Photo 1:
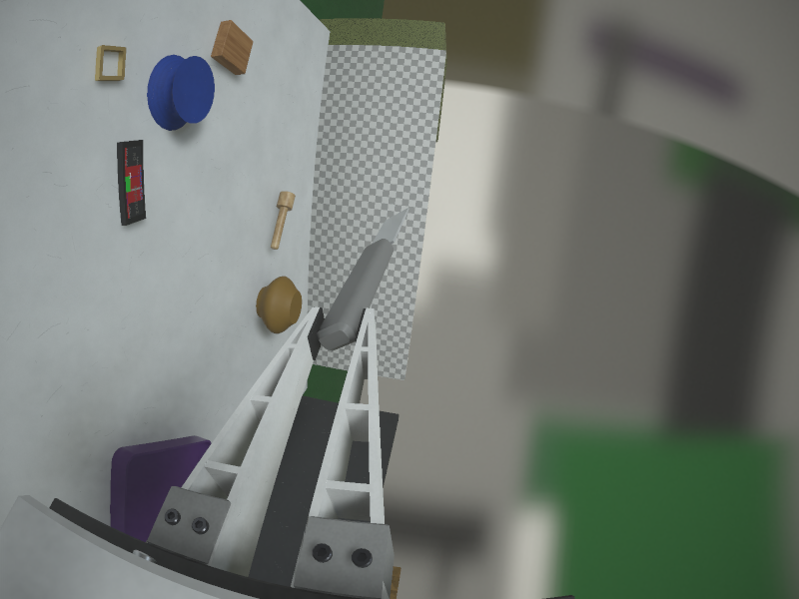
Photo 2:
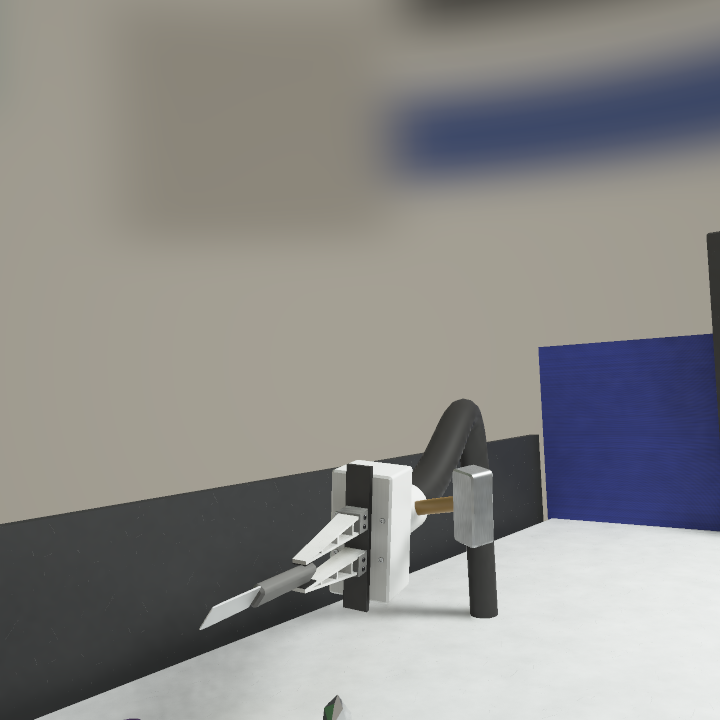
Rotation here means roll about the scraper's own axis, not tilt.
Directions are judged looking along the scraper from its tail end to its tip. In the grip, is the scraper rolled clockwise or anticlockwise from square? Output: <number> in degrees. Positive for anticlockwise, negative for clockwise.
+30.5
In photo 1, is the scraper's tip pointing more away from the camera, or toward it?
Away
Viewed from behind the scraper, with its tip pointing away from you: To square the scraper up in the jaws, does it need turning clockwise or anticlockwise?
Clockwise
